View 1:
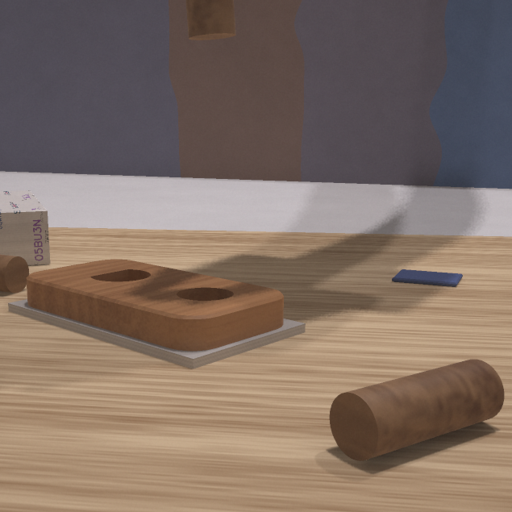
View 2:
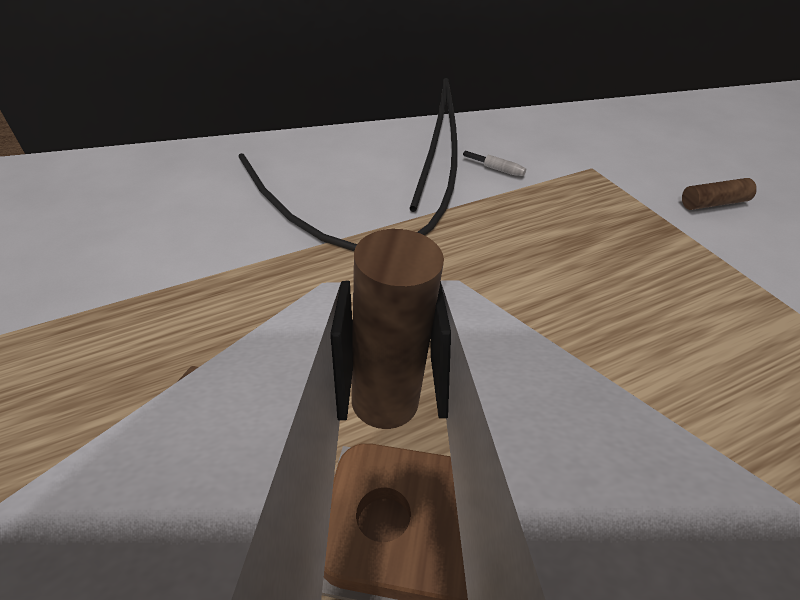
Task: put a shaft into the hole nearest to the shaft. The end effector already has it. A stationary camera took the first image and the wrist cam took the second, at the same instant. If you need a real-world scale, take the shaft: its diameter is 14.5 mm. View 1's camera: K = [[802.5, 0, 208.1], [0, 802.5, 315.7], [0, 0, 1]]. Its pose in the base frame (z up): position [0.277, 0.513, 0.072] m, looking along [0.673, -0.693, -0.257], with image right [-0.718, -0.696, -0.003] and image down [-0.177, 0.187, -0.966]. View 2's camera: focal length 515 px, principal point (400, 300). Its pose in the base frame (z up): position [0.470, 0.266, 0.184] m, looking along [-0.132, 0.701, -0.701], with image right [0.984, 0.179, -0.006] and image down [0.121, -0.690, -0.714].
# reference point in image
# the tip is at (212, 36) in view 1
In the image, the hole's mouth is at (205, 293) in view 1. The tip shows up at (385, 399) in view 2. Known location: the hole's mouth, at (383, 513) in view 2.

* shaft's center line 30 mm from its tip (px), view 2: (394, 298)
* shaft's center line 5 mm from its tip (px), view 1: (211, 19)

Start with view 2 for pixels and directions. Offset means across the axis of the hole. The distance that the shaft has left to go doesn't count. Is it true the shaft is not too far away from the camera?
Yes

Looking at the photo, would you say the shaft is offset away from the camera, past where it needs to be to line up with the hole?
No

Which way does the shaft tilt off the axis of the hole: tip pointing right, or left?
left

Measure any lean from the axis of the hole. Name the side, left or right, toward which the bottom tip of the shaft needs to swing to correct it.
right
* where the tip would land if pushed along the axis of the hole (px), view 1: (212, 287)
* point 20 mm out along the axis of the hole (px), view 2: (381, 486)
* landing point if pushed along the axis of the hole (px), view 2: (391, 540)

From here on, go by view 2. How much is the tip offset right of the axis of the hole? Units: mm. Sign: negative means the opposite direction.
2

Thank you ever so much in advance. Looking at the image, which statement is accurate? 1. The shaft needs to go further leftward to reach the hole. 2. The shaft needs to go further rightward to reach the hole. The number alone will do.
1
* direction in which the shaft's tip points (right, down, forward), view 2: [-0.08, 0.72, 0.69]
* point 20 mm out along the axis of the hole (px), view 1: (204, 231)
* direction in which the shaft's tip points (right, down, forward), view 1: [0.08, 0.97, 0.22]
